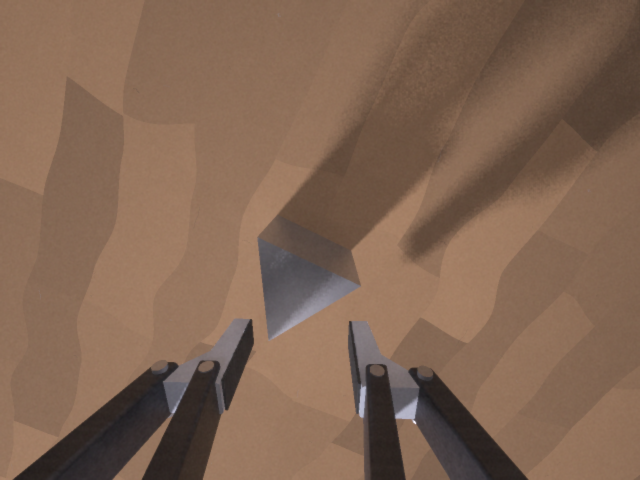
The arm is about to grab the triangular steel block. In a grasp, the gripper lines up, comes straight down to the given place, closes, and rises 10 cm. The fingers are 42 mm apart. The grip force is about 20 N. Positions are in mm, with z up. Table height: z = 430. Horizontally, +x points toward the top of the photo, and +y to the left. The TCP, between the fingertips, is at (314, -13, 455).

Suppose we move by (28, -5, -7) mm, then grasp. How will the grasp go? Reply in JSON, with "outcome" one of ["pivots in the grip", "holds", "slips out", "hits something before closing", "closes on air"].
{"outcome": "holds"}

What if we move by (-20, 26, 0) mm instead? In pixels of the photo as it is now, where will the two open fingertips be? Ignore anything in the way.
(200, 365) and (289, 368)

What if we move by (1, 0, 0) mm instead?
(253, 328) and (348, 330)

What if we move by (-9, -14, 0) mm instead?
(285, 348) and (378, 350)

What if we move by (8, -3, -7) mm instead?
(262, 306) and (354, 308)
